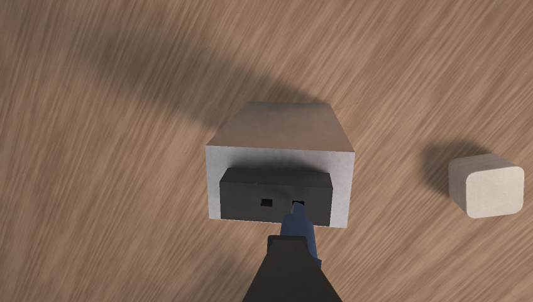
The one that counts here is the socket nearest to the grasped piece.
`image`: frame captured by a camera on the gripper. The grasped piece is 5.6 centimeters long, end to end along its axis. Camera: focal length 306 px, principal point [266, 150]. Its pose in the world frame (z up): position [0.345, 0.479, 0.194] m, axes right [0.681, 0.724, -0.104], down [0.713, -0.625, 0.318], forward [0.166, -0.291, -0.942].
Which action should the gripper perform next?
Turn the grasped piece 19° counterclockwise, as seen from its tail end. Shift the grasped piece 1.4 mm to the far side. Then slide it straight in.

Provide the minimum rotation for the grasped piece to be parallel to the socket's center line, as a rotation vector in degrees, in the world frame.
[0, 0, 0]

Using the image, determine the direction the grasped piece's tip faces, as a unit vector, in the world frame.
[0.00, 0.00, -1.00]

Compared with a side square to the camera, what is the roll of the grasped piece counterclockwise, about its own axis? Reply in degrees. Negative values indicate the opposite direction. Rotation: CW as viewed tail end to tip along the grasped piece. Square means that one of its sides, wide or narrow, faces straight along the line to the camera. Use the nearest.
-21

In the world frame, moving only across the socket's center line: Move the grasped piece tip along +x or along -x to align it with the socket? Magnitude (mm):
+x, 1.0 mm

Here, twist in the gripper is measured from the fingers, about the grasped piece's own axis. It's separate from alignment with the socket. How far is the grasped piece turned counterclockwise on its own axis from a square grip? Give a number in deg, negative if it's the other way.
-19

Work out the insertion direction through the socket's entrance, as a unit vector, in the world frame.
[0.00, 0.00, -1.00]
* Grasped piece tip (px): [298, 204]
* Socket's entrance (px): [298, 204]
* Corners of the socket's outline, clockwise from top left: [292, 200], [304, 201], [304, 208], [292, 207]
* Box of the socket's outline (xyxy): [292, 200, 304, 208]
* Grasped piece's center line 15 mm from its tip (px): [297, 232]
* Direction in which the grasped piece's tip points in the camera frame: [0.10, -0.32, 0.94]
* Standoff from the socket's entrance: 2.5 mm
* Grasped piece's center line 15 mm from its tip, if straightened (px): [297, 231]
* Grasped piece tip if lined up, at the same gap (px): [298, 208]
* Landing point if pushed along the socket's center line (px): [298, 200]
